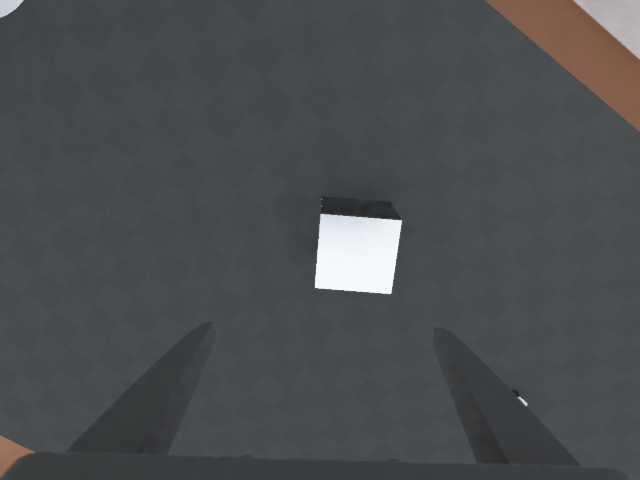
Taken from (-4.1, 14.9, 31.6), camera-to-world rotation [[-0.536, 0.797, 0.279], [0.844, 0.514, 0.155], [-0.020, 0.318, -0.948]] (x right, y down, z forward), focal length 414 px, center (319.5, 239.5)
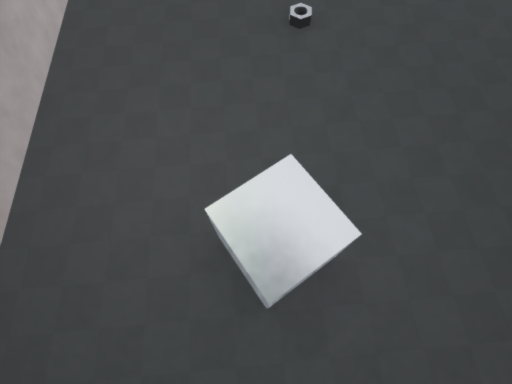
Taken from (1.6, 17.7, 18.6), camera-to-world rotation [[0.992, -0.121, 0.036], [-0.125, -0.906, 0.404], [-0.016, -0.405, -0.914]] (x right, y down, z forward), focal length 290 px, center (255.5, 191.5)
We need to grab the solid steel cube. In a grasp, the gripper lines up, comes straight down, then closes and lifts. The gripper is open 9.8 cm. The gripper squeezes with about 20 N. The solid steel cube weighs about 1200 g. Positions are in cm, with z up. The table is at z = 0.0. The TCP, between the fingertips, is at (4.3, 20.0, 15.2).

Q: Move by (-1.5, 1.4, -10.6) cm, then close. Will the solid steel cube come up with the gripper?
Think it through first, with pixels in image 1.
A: Open fingertips: (283, 243) and (426, 246)
Their height above the table: 4.6 cm
Way in: clear.
The fingers overlap it by 0.7 cm from their tips.
Width at the pads: 5.3 cm
Once gripped, the pads press on it head-on.
Weight: about 1200 g
Center of mass: (354, 242), 0.5 cm horizontally from the middle of where it's gripped
The pads can hold that.
Answer: Yes.

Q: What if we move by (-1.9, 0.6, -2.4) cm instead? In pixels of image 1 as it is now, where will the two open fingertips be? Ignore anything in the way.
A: (257, 282) and (455, 287)

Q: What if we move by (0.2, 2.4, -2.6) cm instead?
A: (266, 327) and (455, 332)

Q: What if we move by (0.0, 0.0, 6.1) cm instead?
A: (164, 432) and (480, 441)

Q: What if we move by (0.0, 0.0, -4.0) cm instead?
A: (234, 290) and (415, 294)

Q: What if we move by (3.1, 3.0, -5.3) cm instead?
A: (257, 345) and (419, 349)

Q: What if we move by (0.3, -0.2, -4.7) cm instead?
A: (231, 288) and (407, 292)

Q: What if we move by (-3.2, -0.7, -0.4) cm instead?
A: (237, 263) and (462, 268)
